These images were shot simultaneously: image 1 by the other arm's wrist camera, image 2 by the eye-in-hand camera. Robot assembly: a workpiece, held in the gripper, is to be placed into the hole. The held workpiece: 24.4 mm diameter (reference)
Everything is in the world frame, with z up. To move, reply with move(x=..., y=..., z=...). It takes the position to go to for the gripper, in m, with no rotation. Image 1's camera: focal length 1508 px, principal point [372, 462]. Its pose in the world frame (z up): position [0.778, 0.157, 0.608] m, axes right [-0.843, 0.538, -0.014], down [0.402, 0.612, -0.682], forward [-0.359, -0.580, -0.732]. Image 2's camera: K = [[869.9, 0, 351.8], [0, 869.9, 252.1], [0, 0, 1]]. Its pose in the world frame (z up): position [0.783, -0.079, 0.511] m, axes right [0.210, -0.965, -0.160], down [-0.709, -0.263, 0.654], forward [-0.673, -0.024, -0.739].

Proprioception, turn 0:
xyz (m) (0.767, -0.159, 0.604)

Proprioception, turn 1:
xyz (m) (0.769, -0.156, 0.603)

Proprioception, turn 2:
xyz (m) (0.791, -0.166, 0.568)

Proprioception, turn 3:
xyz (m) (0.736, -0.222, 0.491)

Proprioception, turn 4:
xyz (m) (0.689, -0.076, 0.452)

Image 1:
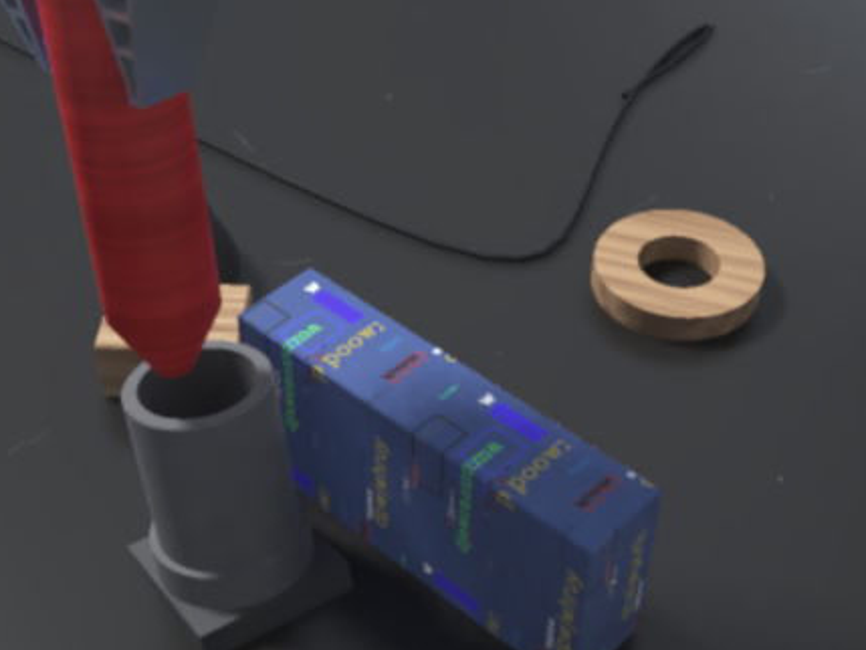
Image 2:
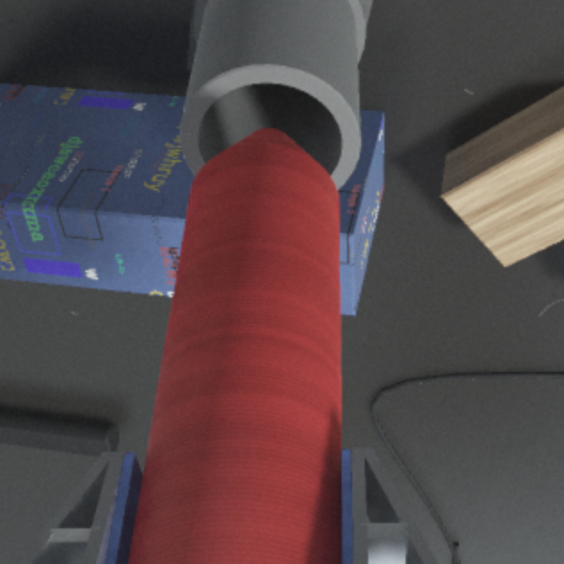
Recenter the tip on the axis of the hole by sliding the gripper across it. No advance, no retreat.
move(x=0.685, y=-0.077, z=0.452)

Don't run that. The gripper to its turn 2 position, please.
move(x=0.791, y=-0.166, z=0.568)

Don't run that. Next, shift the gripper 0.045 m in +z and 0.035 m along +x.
move(x=0.724, y=-0.076, z=0.497)
